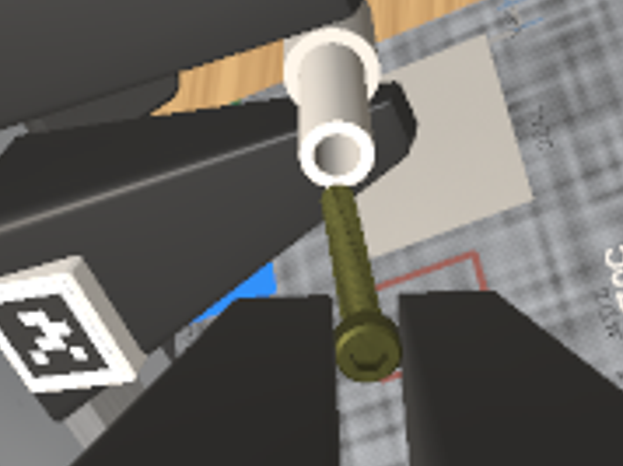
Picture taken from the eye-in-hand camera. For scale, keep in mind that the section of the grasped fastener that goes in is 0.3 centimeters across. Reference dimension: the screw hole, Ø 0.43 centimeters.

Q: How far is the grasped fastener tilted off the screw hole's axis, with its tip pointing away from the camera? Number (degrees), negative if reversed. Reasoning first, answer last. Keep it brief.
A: If it were straight, the grasped fastener would be seen about 30° from end-on
It's seen about 25° from end-on
Its back end leans 30 - 25 = 5° toward the camera, so its tip points away from the camera
Answer: 5
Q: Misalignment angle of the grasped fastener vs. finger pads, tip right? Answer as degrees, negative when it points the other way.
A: -3
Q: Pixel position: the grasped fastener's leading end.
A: (337, 198)
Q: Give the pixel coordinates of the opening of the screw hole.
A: (337, 155)
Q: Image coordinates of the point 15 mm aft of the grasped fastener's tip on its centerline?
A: (354, 282)
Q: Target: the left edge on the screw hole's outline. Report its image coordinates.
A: (313, 156)
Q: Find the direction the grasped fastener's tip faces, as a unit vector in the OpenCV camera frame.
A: [-0.06, -0.48, 0.88]
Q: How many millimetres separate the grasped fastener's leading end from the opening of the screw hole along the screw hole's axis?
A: 9.2 mm
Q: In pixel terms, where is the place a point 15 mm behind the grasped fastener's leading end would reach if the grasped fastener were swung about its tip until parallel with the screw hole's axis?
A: (344, 298)
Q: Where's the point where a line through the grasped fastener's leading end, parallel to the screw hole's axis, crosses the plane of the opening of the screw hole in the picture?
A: (334, 148)
